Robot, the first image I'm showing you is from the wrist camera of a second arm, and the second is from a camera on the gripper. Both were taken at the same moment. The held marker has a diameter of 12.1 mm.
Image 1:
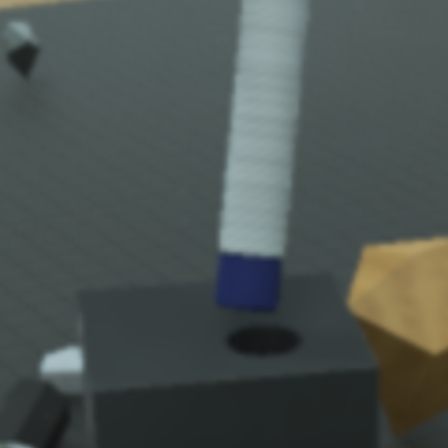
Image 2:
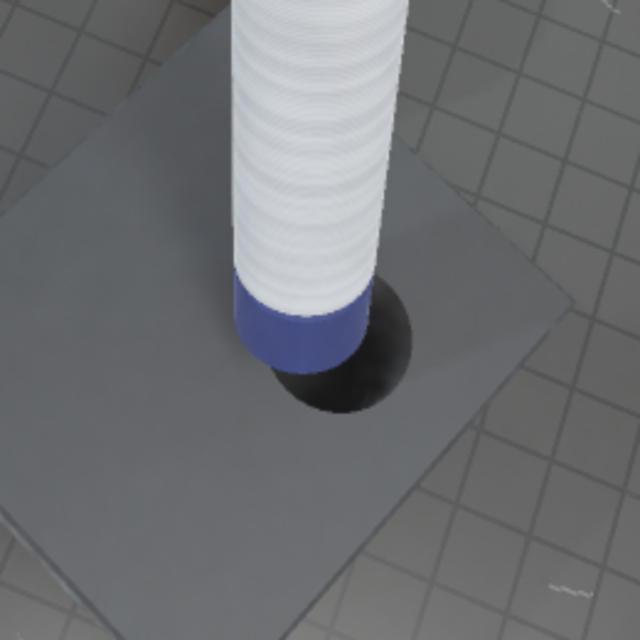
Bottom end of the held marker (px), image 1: (246, 309)
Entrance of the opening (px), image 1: (263, 340)
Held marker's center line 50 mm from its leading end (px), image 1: (272, 42)
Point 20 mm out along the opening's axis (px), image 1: (261, 241)
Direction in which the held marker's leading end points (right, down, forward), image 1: [-0.11, 0.99, 0.11]
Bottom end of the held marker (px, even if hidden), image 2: (300, 319)
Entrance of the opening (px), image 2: (338, 335)
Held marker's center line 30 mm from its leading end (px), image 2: (312, 110)
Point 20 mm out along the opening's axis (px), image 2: (382, 291)
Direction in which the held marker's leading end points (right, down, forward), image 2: [0.01, 0.67, 0.74]
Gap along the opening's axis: 5.2 mm
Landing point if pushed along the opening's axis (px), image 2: (291, 330)
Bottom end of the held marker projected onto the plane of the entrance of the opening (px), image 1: (246, 334)

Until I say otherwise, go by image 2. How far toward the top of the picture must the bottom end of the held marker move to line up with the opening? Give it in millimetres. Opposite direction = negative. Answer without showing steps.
-0.5

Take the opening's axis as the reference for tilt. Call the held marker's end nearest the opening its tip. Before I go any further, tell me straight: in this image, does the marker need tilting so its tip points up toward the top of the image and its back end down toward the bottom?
Yes

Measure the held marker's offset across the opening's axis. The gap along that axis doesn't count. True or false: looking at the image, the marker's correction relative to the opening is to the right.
True

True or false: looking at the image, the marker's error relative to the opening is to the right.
False

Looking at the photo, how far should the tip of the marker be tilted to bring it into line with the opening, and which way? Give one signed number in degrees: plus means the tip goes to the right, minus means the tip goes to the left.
-6°

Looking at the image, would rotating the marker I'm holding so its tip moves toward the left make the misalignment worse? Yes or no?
No

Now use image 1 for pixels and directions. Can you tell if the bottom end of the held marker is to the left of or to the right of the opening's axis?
Left

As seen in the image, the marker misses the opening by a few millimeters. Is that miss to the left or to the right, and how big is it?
To the left, 3.2 mm
